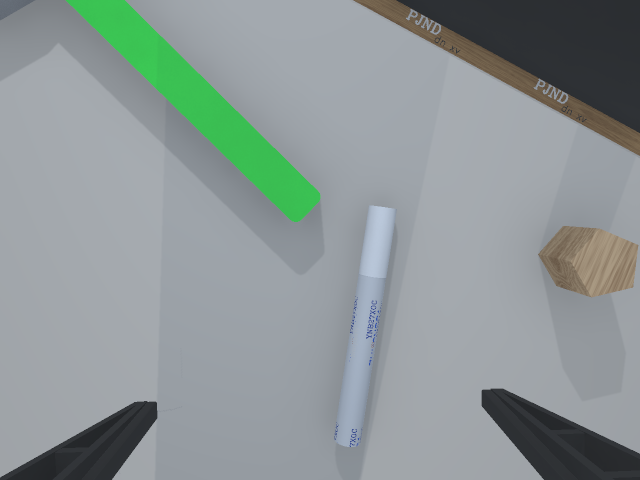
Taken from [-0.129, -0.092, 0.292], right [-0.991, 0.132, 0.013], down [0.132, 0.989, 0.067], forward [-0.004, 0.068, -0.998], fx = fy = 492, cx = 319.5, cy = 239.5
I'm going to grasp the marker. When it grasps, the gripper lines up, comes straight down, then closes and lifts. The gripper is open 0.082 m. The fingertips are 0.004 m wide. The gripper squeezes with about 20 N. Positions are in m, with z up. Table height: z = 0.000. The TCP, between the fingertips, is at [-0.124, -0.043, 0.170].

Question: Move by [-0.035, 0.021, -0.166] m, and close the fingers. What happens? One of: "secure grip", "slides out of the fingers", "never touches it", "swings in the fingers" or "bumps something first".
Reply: secure grip

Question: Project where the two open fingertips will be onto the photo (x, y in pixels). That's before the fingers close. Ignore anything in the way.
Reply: [311, 320] and [448, 315]

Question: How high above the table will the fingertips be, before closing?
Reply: 0.004 m

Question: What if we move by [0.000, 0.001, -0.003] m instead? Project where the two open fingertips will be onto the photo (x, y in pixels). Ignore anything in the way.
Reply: [162, 408] and [476, 397]

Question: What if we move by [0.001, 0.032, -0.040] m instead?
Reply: [208, 452] and [449, 443]

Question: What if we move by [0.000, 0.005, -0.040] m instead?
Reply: [197, 376] and [442, 367]

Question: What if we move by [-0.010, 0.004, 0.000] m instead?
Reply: [199, 420] and [521, 408]

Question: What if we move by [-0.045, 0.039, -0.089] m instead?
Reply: [336, 398] and [521, 392]

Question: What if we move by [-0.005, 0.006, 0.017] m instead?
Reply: [161, 464] and [533, 450]
